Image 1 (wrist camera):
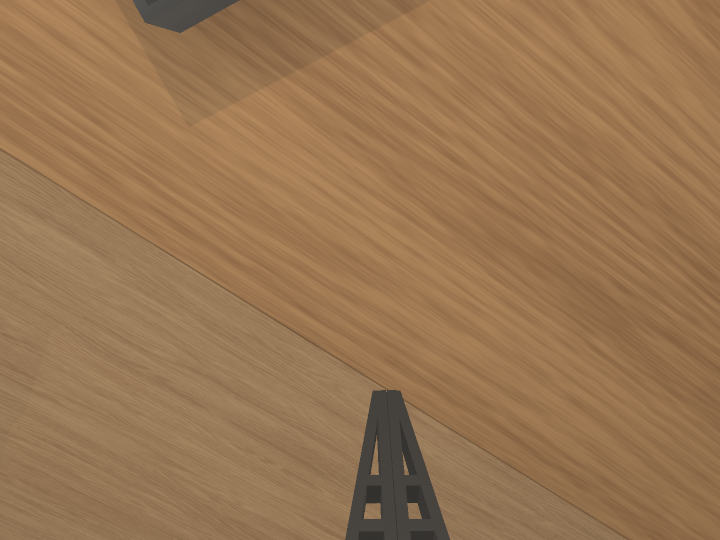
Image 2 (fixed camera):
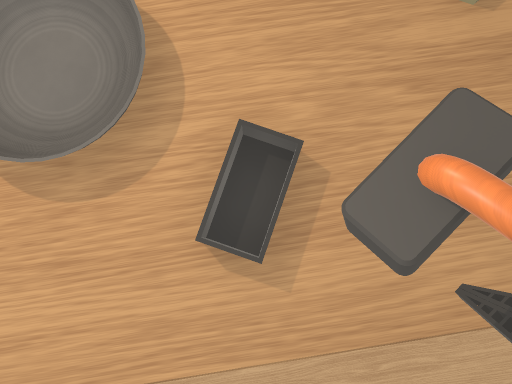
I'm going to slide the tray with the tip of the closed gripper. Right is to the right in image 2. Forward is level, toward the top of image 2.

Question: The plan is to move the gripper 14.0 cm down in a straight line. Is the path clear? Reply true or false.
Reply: false
